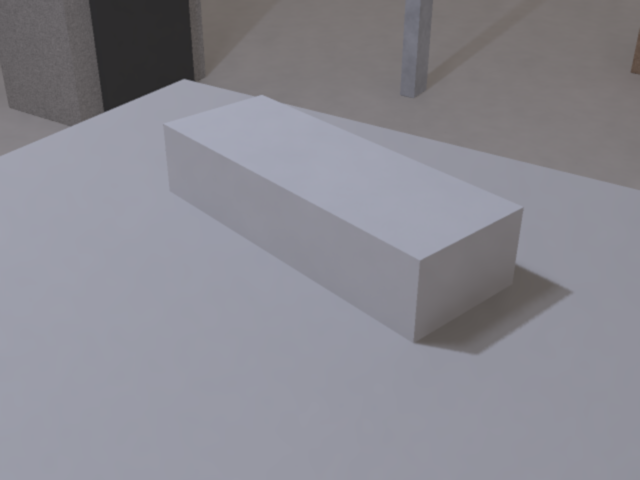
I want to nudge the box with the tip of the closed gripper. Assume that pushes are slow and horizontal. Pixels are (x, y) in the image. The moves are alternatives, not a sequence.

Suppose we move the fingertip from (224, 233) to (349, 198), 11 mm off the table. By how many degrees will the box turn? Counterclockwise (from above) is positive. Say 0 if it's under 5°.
-28

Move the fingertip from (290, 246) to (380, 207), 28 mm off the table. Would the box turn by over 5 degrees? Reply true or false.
true

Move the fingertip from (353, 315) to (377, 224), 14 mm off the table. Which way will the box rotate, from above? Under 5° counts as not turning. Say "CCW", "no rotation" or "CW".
CCW

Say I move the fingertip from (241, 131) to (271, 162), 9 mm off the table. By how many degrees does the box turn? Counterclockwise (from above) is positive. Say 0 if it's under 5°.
0

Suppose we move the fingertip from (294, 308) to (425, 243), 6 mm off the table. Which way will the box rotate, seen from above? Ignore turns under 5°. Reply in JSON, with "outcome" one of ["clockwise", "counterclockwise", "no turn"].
{"outcome": "counterclockwise"}

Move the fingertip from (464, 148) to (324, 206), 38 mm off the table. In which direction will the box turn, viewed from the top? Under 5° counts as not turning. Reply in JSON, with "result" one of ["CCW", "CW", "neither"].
{"result": "CW"}

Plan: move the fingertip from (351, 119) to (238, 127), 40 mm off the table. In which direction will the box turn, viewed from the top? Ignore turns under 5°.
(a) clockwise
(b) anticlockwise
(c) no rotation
b
